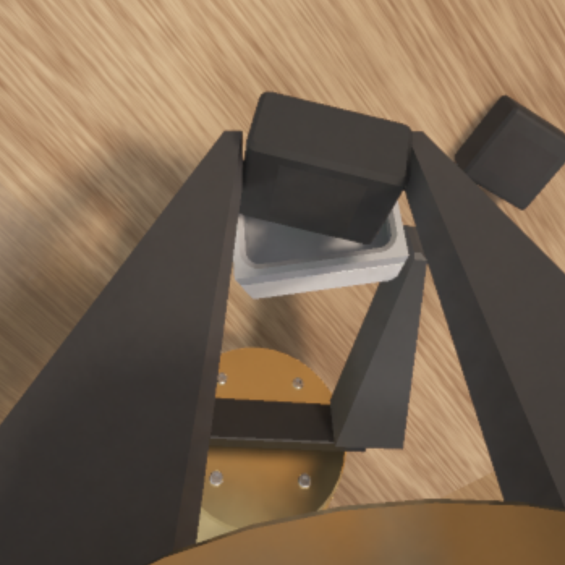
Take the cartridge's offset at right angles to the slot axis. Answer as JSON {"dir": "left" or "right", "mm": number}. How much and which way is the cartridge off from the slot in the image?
{"dir": "left", "mm": 1.8}
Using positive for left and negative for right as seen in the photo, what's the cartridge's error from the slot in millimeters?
+1.8 mm
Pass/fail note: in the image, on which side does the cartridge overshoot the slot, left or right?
Left
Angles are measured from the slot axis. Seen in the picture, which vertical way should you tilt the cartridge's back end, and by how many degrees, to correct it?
Down, 11°
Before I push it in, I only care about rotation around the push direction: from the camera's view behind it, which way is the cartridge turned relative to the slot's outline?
Clockwise
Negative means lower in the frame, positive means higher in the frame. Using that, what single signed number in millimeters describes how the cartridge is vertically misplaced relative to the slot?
+3.2 mm
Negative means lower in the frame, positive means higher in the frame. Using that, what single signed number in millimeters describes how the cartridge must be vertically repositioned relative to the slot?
-3.2 mm
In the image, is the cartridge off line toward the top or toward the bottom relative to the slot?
Toward the top
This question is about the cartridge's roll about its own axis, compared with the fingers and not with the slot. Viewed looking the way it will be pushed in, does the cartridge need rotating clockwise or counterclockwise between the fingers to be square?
counterclockwise
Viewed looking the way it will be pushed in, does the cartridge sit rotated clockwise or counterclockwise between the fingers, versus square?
clockwise
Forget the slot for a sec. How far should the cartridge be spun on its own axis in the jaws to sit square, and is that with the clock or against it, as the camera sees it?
11 degrees against the clock
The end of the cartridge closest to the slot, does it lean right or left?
It leans left.
